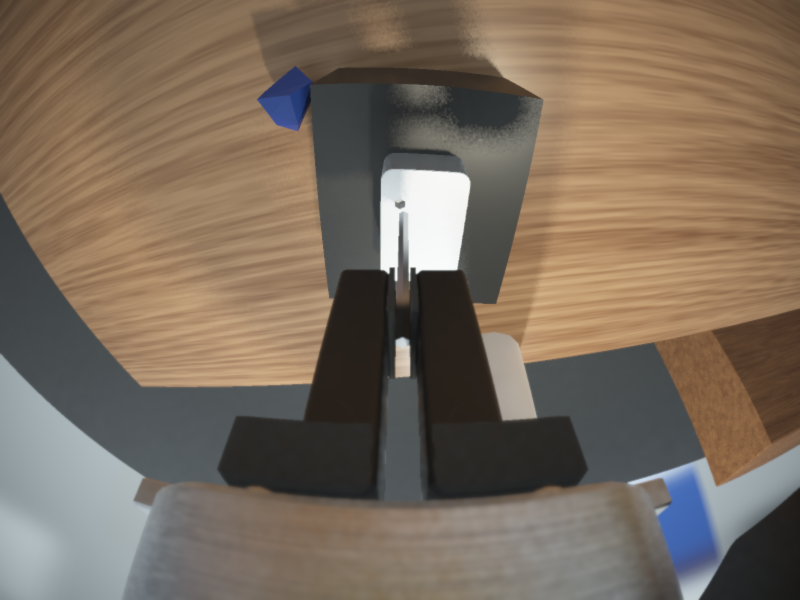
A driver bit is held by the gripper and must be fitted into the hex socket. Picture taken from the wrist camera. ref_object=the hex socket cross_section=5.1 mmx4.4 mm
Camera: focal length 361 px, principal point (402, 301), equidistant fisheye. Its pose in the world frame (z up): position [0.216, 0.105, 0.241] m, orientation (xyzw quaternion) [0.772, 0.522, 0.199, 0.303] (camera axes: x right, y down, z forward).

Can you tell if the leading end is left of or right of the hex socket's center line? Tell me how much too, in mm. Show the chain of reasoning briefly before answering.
Leading end at (403, 215), hex socket at (400, 204)
Gap along the axis ≈ 11.6 mm
Pushed straight in, it lands at (403, 202)
Its miss has a component of 3.6 px right
Scale that way ≈ 2.27 px/mm
Offset = 3.6 / 2.27 = 1.6 mm
=> 1.6 mm right
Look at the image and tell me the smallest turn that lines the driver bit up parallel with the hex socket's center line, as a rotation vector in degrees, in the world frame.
[1, 2, 0]
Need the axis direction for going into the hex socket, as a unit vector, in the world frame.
[0.00, 0.00, -1.00]
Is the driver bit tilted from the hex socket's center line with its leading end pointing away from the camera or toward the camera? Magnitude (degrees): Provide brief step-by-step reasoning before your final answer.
If it were straight, the driver bit would be seen about 29° from end-on
It's seen about 26° from end-on
Its back end leans 29 - 26 = 3° toward the camera, so its leading end points away from the camera
=> 3 degrees away
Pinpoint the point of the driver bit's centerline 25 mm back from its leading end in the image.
(403, 246)
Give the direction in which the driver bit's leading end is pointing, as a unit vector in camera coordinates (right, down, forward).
[0.01, -0.64, 0.76]
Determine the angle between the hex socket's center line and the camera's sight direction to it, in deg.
27
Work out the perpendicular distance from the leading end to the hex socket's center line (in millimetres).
1.8
